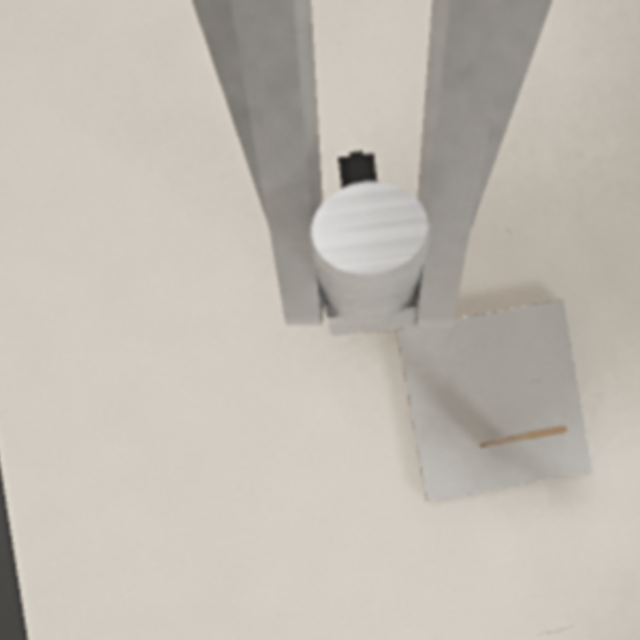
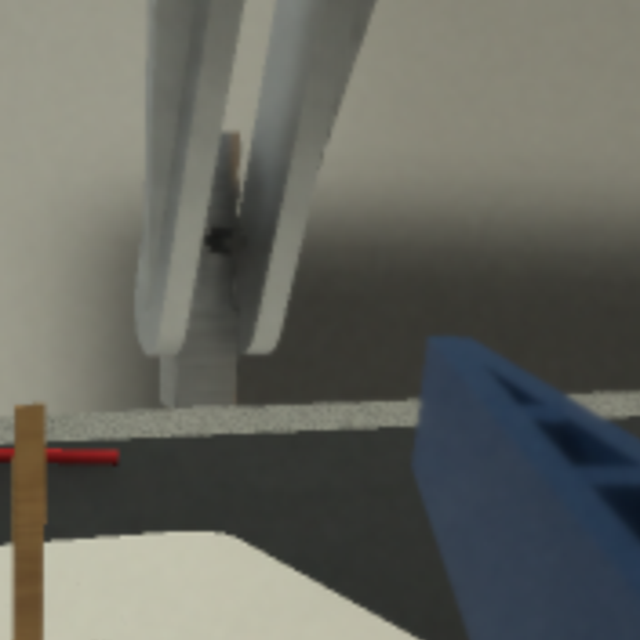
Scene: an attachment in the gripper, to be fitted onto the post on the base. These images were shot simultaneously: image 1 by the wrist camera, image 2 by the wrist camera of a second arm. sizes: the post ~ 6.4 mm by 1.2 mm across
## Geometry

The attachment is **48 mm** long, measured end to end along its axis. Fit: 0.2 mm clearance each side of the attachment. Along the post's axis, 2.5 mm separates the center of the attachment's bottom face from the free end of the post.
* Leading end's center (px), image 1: (369, 308)
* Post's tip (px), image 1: (546, 432)
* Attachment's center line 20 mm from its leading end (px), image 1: (369, 282)
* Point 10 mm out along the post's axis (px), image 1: (559, 429)
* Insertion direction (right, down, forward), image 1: [-0.01, -0.07, 1.00]
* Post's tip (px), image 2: (30, 404)
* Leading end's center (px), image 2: (197, 405)
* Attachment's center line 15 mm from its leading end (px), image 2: (200, 321)
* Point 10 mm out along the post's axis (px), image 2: (30, 351)
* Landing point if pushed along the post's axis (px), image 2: (196, 419)
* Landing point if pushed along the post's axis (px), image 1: (369, 310)
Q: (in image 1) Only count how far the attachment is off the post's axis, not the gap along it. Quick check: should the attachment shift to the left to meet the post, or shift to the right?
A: It should shift to the right.
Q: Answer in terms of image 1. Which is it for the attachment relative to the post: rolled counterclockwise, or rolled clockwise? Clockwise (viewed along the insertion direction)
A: Clockwise
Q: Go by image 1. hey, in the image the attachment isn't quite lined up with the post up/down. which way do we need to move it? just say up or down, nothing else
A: down
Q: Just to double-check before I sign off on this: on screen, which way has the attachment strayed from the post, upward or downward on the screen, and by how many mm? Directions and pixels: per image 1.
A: Upward, 18 mm
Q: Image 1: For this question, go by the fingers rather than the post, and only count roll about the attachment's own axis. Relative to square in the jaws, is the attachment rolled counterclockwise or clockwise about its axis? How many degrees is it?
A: 8° counterclockwise
